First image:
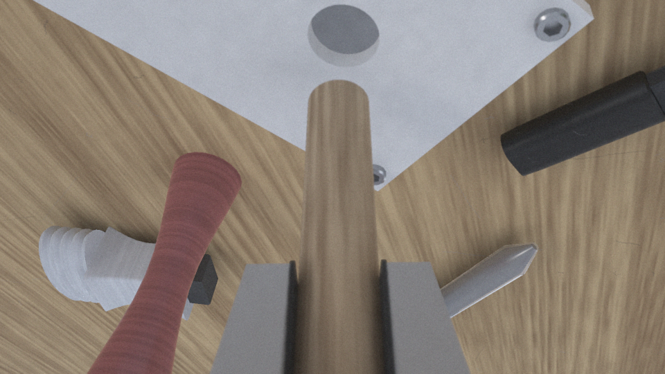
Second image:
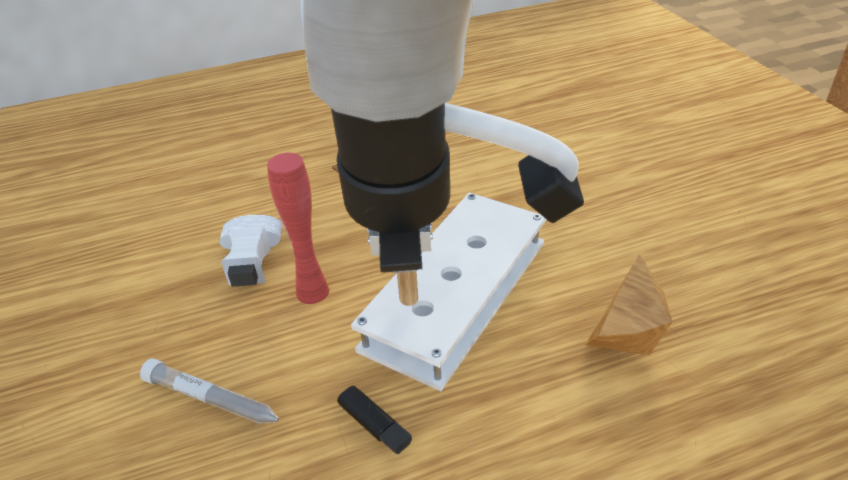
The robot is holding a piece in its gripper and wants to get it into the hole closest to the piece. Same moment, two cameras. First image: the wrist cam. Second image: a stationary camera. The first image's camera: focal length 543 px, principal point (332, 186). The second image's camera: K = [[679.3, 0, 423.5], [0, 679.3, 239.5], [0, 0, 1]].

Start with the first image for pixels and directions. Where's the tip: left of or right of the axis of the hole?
Right
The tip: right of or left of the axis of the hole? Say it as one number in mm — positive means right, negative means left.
2
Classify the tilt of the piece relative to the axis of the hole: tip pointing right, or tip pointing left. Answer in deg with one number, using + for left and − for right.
7
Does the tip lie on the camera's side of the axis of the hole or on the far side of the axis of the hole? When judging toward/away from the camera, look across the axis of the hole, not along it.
Far side
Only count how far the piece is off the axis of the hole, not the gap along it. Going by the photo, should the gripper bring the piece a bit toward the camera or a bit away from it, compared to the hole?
A bit toward the camera, 9 mm.
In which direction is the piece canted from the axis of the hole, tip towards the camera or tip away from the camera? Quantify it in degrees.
Away, 1 degree
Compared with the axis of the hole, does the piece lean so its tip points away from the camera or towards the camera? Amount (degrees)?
Away, 1 degree
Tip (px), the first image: (338, 104)
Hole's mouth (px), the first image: (343, 37)
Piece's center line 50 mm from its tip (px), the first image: (339, 316)
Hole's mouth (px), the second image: (422, 308)
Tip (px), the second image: (408, 298)
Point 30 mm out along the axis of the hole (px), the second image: (420, 276)
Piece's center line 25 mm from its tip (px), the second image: (406, 274)
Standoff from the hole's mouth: 11 mm
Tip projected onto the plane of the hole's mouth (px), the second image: (409, 309)
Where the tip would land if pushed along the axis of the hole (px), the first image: (344, 72)
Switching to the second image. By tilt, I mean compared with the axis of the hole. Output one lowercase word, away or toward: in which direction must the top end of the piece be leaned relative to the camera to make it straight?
away
